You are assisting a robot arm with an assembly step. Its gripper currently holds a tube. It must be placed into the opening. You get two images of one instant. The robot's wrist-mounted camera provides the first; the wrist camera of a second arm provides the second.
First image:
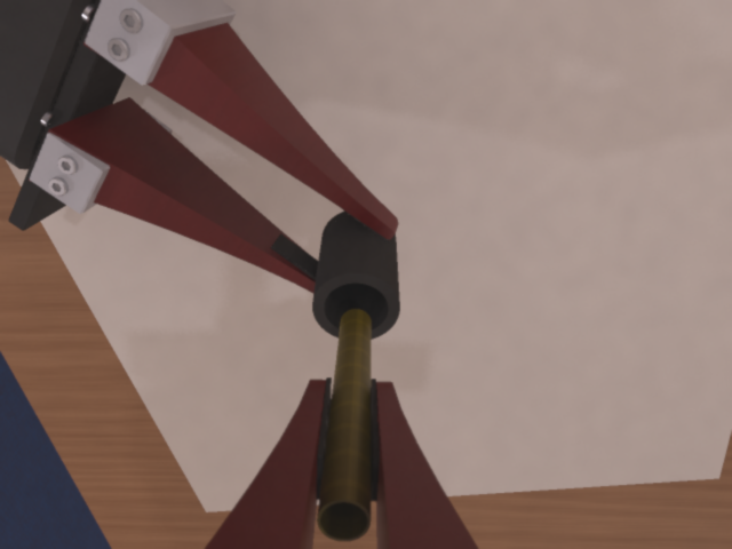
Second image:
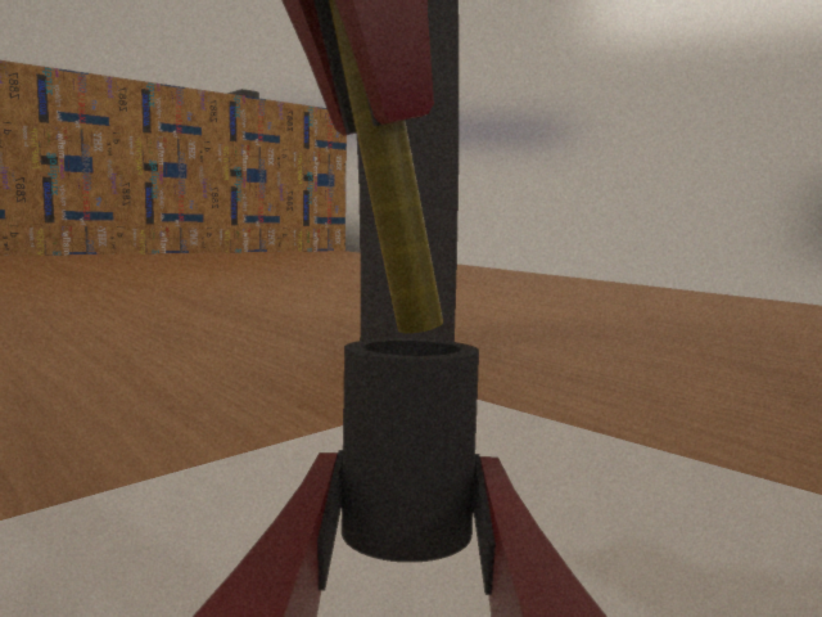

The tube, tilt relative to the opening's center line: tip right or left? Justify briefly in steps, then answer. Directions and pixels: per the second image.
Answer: Tip at (420,325)
30 mm back along its center line: (387,161)
If it were straight, that would be at (425,159)
The difference has a component of 36.9 px left
At about 5.68 px/mm, that's 36.9 / 5.68 = 6.5 mm
Its rear end leans asin(6.5 / 30) = 13° that way, so its tip points right
=> right
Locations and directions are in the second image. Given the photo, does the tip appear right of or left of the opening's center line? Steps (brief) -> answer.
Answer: Tip at (420,325), opening at (411,347)
Gap along the axis ≈ 3.9 mm
Pushed straight in, it lands at (420,347)
Its miss has a component of 8.1 px right
Scale that way ≈ 5.44 px/mm
Offset = 8.1 / 5.44 = 1.5 mm
=> right
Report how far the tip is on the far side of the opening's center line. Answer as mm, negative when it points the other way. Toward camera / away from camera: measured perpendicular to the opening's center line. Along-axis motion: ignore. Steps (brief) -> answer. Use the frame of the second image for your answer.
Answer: The second image: tip at (420,325), opening at (411,347)
The first image: tip at (355,323), opening at (356,308)
Let g be the gap along the axis, d the offset away from the second image's camera, and s the offset to the right in the second image
s ≈ 1.5 mm
In the second image it looks 4.1 mm out along the axis: 0.99 g + 0.15 d = 4.1
In the first image it looks 0.1 mm across the axis (right is positive): 0.83 d - 0.55 s = 0.1
Solving: g = 4.0 mm, d = 1.1 mm
=> 1.1
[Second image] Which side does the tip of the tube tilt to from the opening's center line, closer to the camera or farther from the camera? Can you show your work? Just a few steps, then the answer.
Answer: If it were straight, the tube would be seen about 83° from end-on
It's seen about 74° from end-on
Its rear end leans 83 - 74 = 9° closer to the camera, so its tip points farther from the camera
=> farther
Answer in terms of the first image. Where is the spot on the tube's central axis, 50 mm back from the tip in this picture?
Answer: (349,434)
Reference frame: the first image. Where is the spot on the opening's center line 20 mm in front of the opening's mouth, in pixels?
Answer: (354,359)
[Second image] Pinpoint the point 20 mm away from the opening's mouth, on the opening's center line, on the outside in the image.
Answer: (414,237)
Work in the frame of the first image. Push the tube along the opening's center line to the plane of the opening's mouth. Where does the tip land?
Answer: (356,313)
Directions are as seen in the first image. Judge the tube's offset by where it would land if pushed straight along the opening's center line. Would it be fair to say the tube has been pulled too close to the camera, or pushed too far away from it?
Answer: pushed
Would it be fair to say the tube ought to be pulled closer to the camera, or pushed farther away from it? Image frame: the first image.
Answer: pulled
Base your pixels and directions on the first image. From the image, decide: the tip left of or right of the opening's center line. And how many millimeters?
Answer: right, 0.1 mm
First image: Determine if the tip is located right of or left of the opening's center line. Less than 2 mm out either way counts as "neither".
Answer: neither
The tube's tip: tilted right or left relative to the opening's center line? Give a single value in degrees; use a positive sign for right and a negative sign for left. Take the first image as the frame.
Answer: 1
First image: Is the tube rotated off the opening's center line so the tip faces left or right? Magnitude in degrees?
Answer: right, 1°
